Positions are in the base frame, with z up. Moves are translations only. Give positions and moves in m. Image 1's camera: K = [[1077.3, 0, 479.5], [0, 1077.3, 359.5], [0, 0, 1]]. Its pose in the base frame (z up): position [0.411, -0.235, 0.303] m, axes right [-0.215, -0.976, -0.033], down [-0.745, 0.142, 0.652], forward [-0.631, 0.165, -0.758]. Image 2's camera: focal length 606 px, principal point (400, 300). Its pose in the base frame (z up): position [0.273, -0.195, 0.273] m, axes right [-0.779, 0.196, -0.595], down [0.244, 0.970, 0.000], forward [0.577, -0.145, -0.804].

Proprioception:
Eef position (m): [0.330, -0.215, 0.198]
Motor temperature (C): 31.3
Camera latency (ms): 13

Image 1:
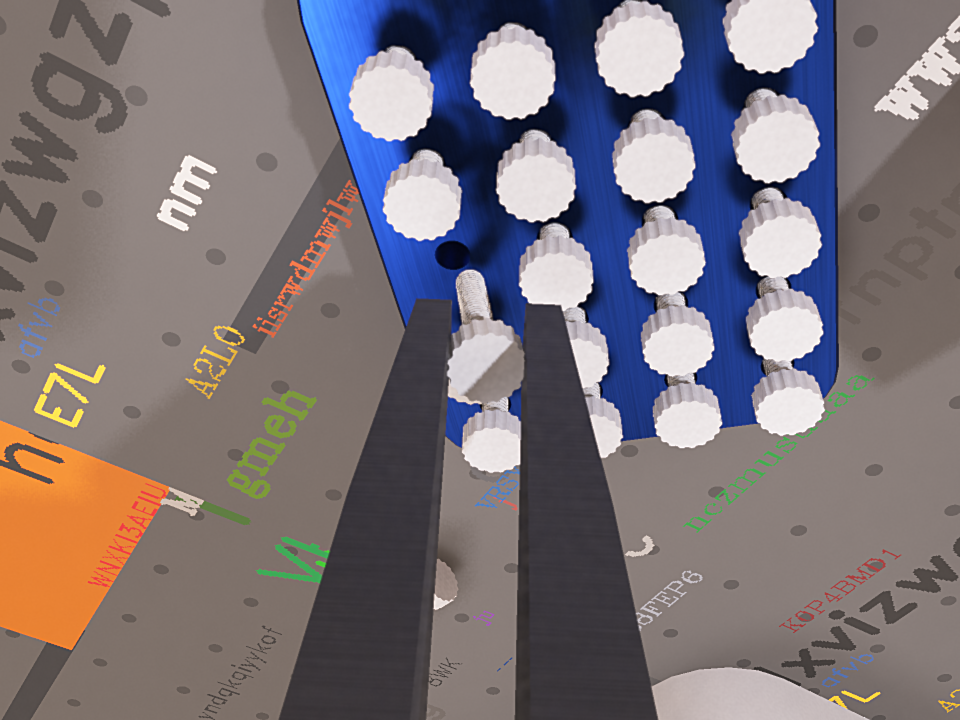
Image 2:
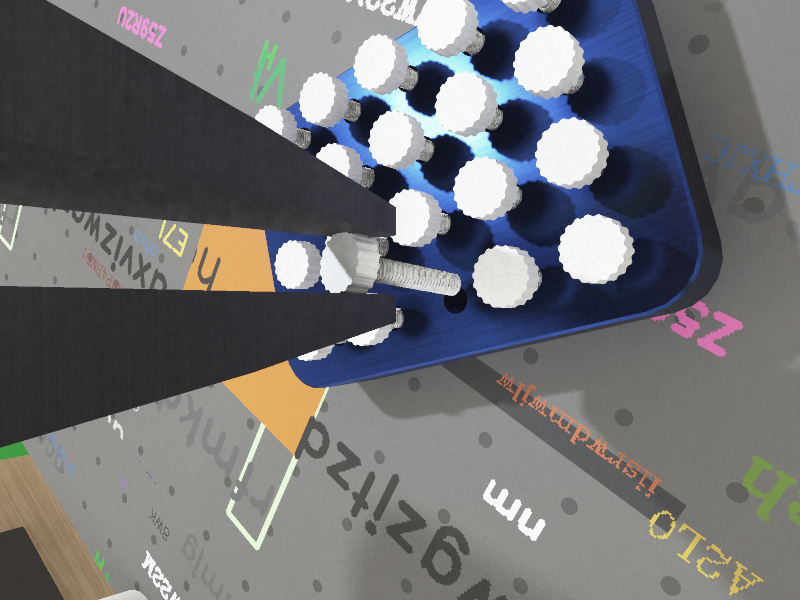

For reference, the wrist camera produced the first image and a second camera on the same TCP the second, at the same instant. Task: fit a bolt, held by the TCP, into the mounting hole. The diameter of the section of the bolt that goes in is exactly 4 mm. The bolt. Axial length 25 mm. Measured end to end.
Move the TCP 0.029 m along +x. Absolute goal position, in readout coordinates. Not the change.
[0.359, -0.215, 0.198]
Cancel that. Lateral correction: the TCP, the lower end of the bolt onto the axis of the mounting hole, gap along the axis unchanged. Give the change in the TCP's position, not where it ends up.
[0.002, 0.002, 0.000]
